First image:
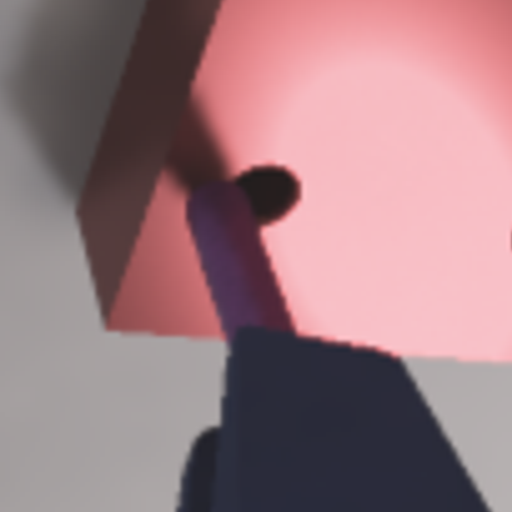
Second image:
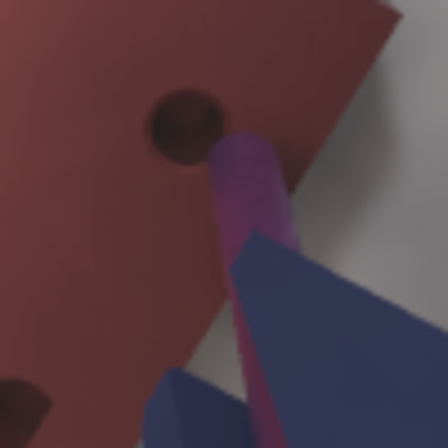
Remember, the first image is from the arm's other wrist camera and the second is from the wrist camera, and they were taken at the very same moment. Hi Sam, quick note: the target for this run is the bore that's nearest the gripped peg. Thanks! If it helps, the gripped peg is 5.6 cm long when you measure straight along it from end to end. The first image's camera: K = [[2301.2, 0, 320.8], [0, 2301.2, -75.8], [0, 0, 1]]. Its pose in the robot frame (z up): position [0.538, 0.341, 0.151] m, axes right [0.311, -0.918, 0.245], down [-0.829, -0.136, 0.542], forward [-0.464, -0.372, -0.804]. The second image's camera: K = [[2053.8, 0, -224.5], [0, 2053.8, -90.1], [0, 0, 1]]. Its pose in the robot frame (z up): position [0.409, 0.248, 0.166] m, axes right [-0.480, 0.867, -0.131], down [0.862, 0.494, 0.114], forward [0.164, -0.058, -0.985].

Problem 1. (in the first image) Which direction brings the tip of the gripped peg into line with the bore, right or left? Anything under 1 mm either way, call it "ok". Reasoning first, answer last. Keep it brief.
Tip at (216, 208), bore at (262, 196)
Gap along the axis ≈ 2.0 mm
Pushed straight in, it lands at (211, 192)
Its miss has a component of 46.6 px left
Scale that way ≈ 12.71 px/mm
Offset = 46.6 / 12.71 = 3.7 mm
Final answer: Right

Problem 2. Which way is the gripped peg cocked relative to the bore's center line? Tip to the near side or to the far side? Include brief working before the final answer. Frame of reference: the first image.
If it were straight, the gripped peg would be seen about 42° from end-on
It's seen about 34° from end-on
Its rear end leans 42 - 34 = 8° to the near side, so its tip points to the far side
Final answer: Far side

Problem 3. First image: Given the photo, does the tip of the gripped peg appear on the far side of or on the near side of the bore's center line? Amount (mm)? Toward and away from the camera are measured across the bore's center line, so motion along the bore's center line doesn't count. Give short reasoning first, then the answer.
The first image: tip at (216, 208), bore at (262, 196)
The second image: tip at (242, 165), bore at (188, 131)
Let g be the gap along the axis, d the offset away from the first image's camera, and s the offset to the right in the first image
s ≈ -3.7 mm
In the first image it looks -0.3 mm out along the axis: 0.67 g + 0.74 d + 0.01 s = -0.3
In the second image it looks 3.4 mm out along the axis: 0.23 g - 0.94 d - 0.25 s = 3.4
Solving: g = 2.0 mm, d = -2.1 mm
Final answer: 2.1 mm to the near side
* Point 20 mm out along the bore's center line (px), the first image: (324, 372)
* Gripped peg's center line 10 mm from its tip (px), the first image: (241, 280)
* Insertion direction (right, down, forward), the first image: [-0.25, -0.54, 0.80]
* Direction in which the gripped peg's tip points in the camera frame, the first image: [-0.22, -0.42, 0.88]
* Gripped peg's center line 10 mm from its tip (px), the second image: (254, 220)
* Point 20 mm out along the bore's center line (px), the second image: (209, 200)
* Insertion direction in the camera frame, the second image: [0.13, -0.11, 0.98]
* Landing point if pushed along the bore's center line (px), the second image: (240, 158)
